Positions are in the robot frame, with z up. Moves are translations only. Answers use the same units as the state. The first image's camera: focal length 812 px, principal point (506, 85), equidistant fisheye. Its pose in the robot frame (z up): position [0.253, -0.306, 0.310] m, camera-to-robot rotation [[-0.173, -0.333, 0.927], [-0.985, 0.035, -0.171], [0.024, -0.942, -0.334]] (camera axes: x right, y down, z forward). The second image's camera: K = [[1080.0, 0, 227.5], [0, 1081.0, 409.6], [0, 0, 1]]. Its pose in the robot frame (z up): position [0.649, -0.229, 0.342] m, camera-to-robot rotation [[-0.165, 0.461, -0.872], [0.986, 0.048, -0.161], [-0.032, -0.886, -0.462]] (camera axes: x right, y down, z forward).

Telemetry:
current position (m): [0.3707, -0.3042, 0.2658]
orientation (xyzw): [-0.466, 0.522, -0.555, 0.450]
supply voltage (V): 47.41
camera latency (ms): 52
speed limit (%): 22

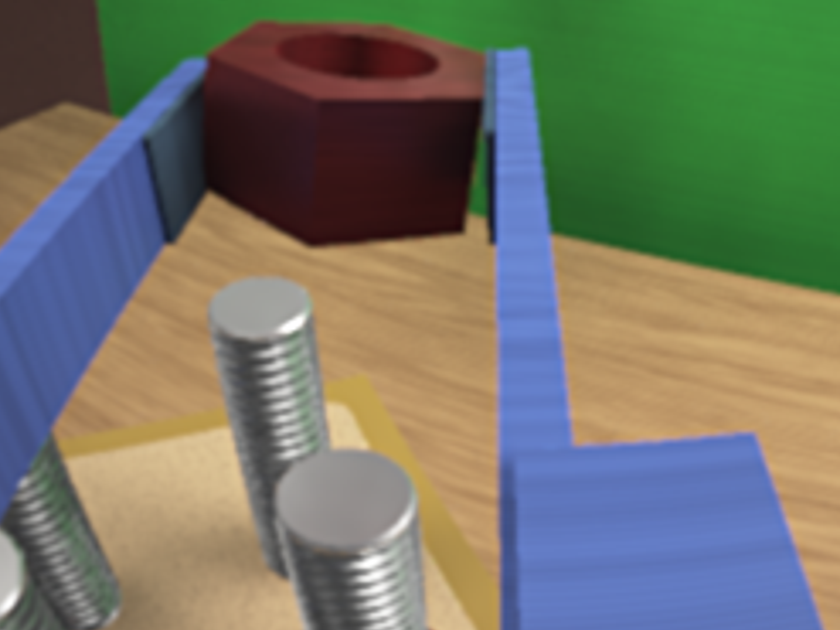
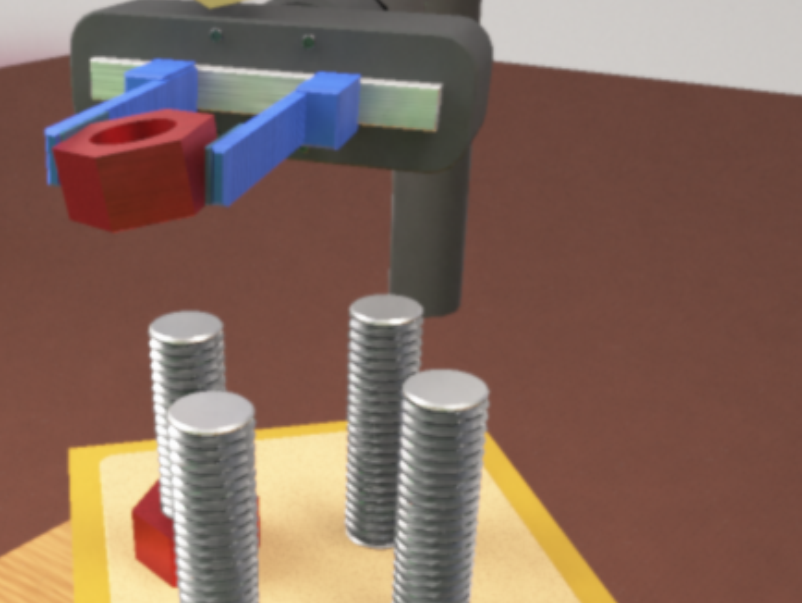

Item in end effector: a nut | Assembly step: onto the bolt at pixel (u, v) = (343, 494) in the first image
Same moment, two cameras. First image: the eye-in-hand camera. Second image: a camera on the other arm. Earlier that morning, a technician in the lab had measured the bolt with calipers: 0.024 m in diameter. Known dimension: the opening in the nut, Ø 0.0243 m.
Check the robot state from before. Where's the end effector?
[0.3707, -0.3042, 0.2658]

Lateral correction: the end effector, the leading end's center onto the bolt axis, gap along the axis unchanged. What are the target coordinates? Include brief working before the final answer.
Now at [0.3707, -0.3042, 0.2658]
Move by [-0.0215, 0.0040, 0.0000]
x: 0.3707 - 0.0215 = 0.3492
y: -0.3042 + 0.0040 = -0.3002
z: 0.2658 + 0.0000 = 0.2658
=> [0.3492, -0.3002, 0.2658]

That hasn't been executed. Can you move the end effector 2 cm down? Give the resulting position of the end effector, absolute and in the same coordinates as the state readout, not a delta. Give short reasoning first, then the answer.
Now at [0.3707, -0.3042, 0.2658]
Move by [0.0000, 0.0000, -0.0200]
x: 0.3707 + 0.0000 = 0.3707
y: -0.3042 + 0.0000 = -0.3042
z: 0.2658 - 0.0200 = 0.2458
=> [0.3707, -0.3042, 0.2458]
